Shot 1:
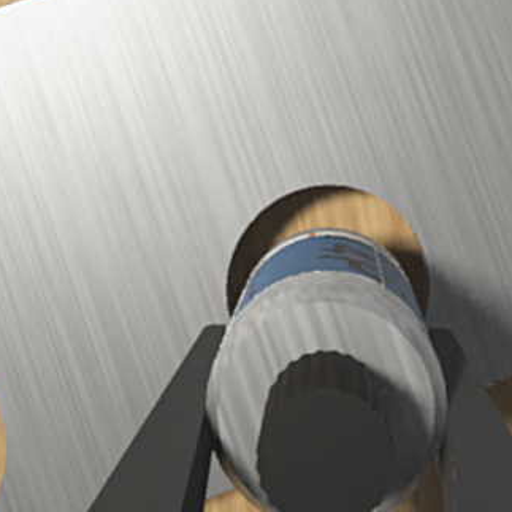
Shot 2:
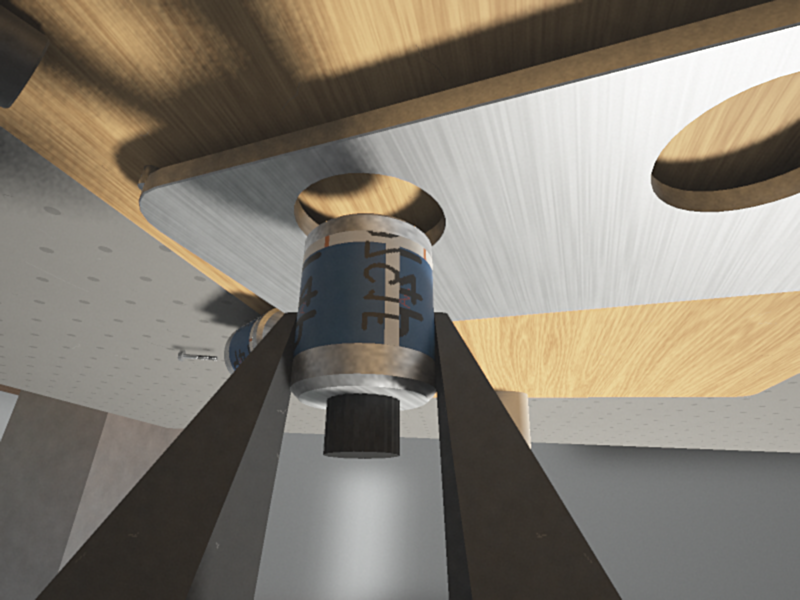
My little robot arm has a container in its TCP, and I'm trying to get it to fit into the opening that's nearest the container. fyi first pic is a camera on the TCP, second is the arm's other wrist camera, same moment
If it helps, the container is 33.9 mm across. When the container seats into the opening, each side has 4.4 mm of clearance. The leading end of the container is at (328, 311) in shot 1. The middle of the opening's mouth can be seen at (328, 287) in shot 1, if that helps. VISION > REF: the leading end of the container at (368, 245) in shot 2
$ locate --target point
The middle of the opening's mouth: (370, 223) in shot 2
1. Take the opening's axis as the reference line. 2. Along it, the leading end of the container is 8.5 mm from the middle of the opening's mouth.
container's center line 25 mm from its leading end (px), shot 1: (327, 362)
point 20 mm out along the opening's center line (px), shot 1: (333, 320)
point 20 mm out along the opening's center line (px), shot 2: (364, 286)
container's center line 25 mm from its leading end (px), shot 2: (365, 332)
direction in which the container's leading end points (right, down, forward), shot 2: [0.00, -0.91, 0.41]
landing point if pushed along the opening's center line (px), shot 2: (371, 218)
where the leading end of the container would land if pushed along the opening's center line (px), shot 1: (326, 298)

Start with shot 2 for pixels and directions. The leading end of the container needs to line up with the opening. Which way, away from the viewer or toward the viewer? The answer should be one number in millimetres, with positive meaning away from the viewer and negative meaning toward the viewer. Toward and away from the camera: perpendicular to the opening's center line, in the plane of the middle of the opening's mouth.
2.2

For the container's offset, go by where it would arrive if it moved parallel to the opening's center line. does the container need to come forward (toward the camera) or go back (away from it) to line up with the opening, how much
back, 2.2 mm

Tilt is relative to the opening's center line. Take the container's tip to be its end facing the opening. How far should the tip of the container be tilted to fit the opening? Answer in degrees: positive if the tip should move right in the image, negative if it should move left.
+3°

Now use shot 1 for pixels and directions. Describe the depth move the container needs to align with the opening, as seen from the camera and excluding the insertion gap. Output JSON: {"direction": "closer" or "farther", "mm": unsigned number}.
{"direction": "closer", "mm": 2.1}

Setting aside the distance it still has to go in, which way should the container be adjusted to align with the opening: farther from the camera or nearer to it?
Nearer
